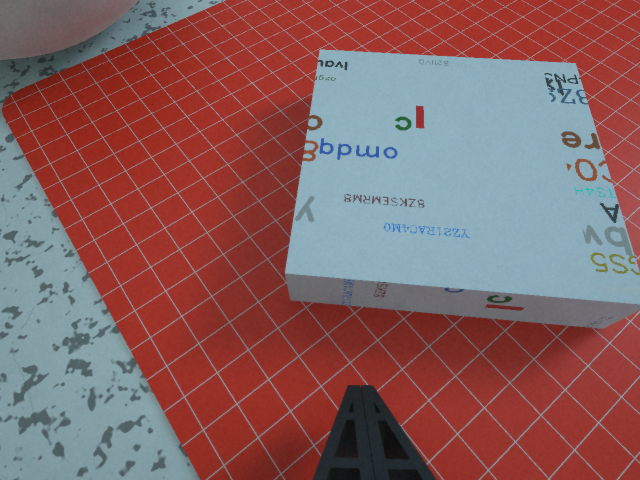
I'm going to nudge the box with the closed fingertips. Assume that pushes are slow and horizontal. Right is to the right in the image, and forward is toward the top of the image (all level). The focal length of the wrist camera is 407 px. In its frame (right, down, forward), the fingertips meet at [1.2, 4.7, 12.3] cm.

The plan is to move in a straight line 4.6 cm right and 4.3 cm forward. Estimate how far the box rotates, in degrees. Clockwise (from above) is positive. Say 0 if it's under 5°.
-12

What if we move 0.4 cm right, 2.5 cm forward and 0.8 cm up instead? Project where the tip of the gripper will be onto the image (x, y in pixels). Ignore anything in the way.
[372, 309]
